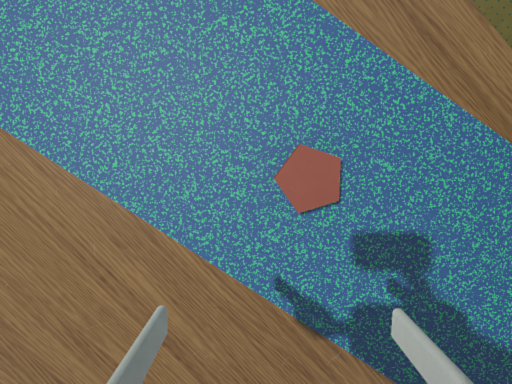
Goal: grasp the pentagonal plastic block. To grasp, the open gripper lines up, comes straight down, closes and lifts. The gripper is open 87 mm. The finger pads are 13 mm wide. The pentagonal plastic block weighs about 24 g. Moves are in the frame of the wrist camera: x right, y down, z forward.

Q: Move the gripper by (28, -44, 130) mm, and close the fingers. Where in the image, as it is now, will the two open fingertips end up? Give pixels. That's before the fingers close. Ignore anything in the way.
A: (248, 199) and (355, 200)

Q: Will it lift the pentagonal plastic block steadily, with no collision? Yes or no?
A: Yes
